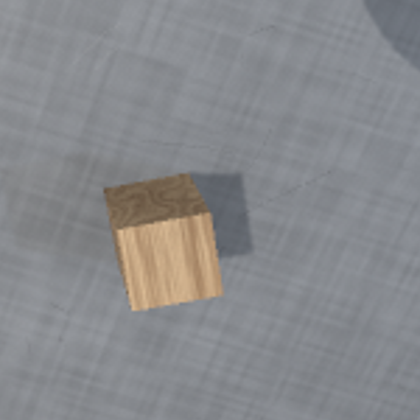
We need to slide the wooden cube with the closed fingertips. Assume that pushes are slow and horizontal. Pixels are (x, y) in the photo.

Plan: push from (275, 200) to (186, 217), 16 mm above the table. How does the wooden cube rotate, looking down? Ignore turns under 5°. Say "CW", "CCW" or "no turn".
CCW
